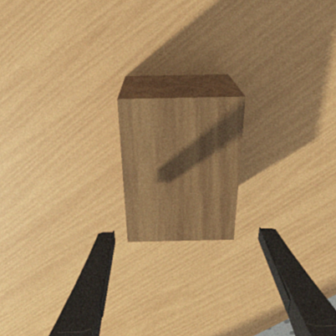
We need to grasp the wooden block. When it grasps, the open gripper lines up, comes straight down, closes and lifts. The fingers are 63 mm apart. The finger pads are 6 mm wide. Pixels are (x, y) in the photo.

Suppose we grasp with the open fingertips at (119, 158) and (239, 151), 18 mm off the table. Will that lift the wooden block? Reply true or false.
true
